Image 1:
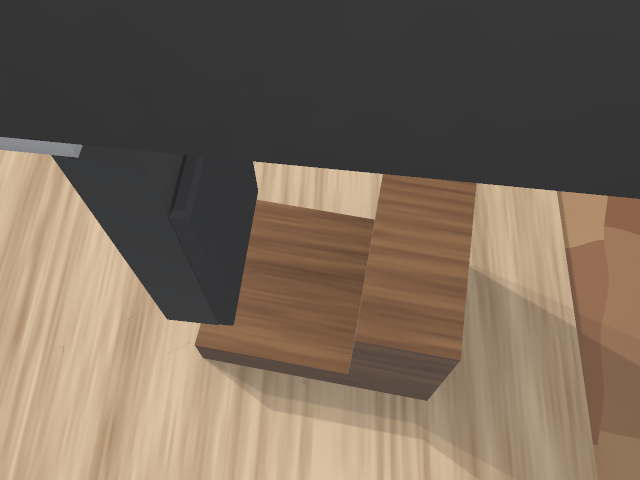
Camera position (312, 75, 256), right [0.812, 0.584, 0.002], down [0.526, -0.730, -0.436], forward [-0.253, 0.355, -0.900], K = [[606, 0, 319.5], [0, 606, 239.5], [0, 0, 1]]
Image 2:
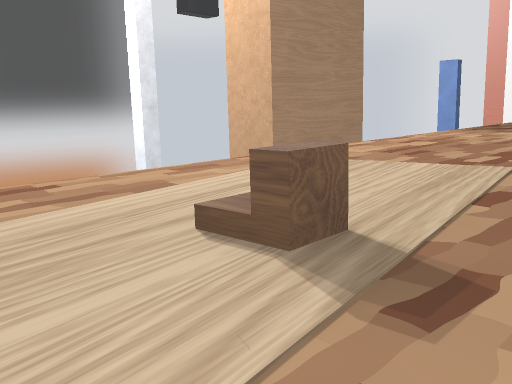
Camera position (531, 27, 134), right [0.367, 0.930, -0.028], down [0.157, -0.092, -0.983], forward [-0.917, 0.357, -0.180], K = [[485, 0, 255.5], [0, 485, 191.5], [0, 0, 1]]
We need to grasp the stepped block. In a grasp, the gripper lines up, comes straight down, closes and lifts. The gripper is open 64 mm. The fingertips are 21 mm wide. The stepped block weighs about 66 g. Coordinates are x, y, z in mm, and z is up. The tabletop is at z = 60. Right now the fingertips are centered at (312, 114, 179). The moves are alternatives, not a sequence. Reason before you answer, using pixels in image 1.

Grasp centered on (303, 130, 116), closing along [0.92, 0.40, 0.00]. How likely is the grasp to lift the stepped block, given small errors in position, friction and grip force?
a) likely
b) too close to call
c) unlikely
Open fingertips: (288, 282) and (547, 334)
Their height above the table: 56 mm
Way in: clear.
Between the pads: nothing. They close 5 mm short of it.
Answer: c

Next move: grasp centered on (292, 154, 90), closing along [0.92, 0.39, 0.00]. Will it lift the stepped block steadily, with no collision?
Open fingertips: (312, 234) and (521, 276)
Their height above the table: 30 mm
Way in: clear.
The fingers overlap it by 21 mm from their tips.
Width at the pads: 26 mm
Once gripped, the pads press on it head-on.
Weight: about 66 g
Center of mass: (362, 288), 16 mm horizontally from the middle of where it's gripped
The pads can hold that.
Answer: Yes.

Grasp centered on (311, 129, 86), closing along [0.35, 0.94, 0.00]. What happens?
Open fingertips: (332, 426) and (511, 303)
Their height above the table: 26 mm
Way in: clear.
The fingers overlap it by 24 mm from their tips.
They meet a corner or a slope.
That's too steep for friction to hold.
Answer: It slips out as the fingers close.

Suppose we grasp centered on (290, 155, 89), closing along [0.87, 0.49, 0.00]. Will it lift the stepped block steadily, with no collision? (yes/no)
Open fingertips: (307, 240) and (517, 261)
Their height above the table: 29 mm
Way in: clear.
The fingers overlap it by 22 mm from their tips.
Width at the pads: 27 mm
Once gripped, the pads press on it head-on.
Weight: about 66 g
Center of mass: (362, 288), 17 mm horizontally from the middle of where it's gripped
The pads can hold that.
Answer: yes

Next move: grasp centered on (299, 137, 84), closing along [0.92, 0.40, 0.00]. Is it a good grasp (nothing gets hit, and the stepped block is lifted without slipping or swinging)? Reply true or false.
Open fingertips: (297, 296) and (510, 339)
Their height above the table: 24 mm
Way in: clear.
The fingers overlap it by 26 mm from their tips.
Width at the pads: 26 mm
Once gripped, the pads press on it head-on.
Weight: about 66 g
Center of mass: (362, 288), 16 mm horizontally from the middle of where it's gripped
The pads can hold that.
Answer: true

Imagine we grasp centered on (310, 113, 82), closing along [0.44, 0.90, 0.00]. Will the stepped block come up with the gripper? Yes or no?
Open fingertips: (288, 466) and (483, 356)
Their height above the table: 22 mm
Way in: clear.
The fingers overlap it by 29 mm from their tips.
They meet a corner or a slope.
That's too steep for friction to hold.
Answer: No
